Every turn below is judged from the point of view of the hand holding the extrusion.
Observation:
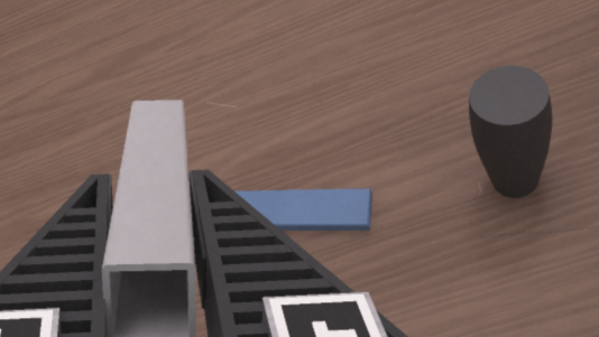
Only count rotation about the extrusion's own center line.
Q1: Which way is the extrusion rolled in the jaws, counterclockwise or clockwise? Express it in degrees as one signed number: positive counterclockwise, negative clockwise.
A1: 0.0
